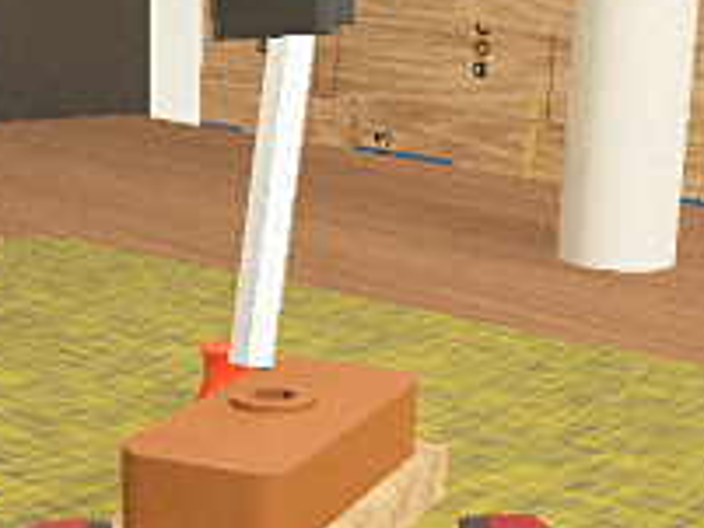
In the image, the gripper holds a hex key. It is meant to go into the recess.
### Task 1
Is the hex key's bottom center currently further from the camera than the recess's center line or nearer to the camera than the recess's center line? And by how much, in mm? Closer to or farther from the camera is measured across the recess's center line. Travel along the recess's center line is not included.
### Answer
Hard to tell from this view: somewhere between 1.0 mm further and 11.0 mm further. A closer look or another angle would help.
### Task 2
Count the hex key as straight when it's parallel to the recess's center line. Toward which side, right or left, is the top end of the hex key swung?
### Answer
right
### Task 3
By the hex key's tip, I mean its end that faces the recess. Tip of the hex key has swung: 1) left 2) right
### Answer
1
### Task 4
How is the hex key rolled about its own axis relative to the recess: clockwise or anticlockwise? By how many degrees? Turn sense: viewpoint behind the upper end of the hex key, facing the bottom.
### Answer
Unclear from this view: somewhere between 5° clockwise and 28° anticlockwise. I'd look again from closer, or from another side.
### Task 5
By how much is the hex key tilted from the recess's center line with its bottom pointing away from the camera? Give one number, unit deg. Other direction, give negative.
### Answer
-14
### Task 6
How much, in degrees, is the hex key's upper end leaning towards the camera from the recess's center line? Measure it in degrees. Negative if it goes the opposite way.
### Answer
-14
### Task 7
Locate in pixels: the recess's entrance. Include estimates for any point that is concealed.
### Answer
x=272, y=394
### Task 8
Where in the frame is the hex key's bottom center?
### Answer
x=250, y=368
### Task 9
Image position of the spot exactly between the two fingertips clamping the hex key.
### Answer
x=289, y=31
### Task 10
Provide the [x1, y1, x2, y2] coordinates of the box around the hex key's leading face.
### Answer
[231, 365, 269, 370]
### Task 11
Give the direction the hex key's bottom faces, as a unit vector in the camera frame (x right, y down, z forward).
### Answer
[-0.13, 0.99, 0.06]
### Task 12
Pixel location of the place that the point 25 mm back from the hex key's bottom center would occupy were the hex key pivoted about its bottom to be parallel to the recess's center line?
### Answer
x=253, y=236
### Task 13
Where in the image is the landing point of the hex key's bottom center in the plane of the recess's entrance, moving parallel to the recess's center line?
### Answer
x=250, y=390
